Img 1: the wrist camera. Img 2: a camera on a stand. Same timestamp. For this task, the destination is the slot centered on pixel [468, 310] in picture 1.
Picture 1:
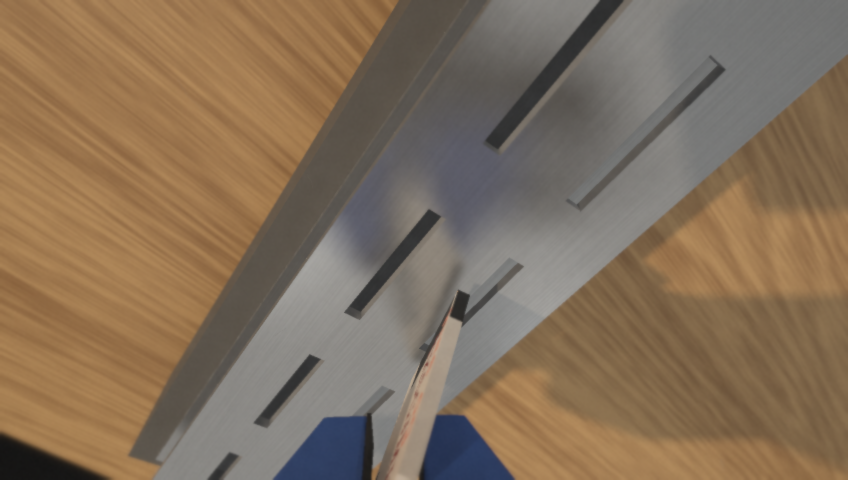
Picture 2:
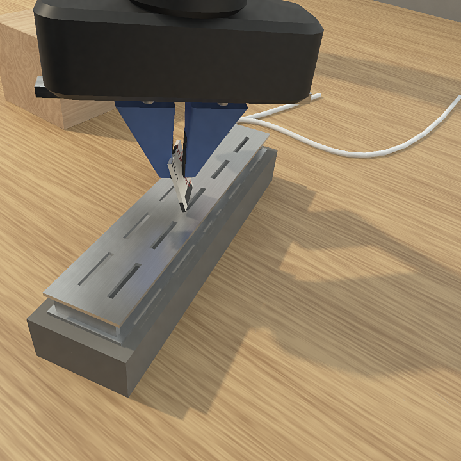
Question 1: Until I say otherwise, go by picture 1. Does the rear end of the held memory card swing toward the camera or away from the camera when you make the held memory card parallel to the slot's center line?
Away
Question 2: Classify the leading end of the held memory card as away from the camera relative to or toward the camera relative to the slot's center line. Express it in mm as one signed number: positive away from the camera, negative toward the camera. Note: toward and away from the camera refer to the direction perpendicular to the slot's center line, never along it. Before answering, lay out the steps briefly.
Picture 1: leading end at x=438, y=340, slot at x=468, y=310
Picture 2: leading end at x=187, y=199, slot at x=195, y=198
Let g be the gap along the axis, d the offset away from picture 1's camera, and s the offset to the right in picture 1
s ≈ -5.5 mm
In picture 1 it looks 4.5 mm out along the axis: 0.68 g + 0.73 d + 0.04 s = 4.5
In picture 2 it looks -0.6 mm out along the axis: 0.81 g - 0.56 d + 0.17 s = -0.6
Solving: g = 3.0 mm, d = 3.7 mm
So: +3.7
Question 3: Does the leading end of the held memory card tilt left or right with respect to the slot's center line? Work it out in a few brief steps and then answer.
Leading end at x=438, y=340
20 mm back along its center line: x=405, y=440
If it were straight, that would be at x=444, y=448
The difference has a component of 37.9 px left
At about 7.29 px/mm, that's 37.9 / 7.29 = 5.2 mm
Its rear end leans asin(5.2 / 20) = 15° that way, so its leading end points right
So: Right
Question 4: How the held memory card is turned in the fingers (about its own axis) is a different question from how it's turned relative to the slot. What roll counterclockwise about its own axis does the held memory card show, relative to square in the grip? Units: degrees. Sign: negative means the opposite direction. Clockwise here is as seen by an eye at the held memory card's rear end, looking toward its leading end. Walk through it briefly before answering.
Across its leading end, its midline runs from x=433, y=337 to x=444, y=342
Square in the fingers, that would run from x=432, y=339 to x=444, y=341
So it's rolled about 19° clockwise
So: -19
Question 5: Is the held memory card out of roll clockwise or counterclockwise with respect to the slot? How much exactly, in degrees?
Counterclockwise, 16°
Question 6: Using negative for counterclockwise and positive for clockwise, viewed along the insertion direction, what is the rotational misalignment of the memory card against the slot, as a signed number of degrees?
-16°
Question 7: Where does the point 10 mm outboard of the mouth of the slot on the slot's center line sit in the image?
x=473, y=354
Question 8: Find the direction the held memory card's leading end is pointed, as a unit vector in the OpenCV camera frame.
[0.25, -0.51, 0.82]
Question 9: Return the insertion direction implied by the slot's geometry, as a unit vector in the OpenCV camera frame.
[-0.01, -0.57, 0.82]
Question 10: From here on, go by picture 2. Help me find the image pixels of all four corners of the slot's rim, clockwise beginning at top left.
x=201, y=187, x=206, y=188, x=187, y=210, x=182, y=208
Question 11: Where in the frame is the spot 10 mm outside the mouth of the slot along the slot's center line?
x=196, y=184
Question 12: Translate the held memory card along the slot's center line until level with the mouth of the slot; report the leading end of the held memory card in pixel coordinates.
x=187, y=203
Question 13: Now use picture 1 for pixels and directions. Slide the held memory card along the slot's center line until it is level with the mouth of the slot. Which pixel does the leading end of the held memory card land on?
x=437, y=327
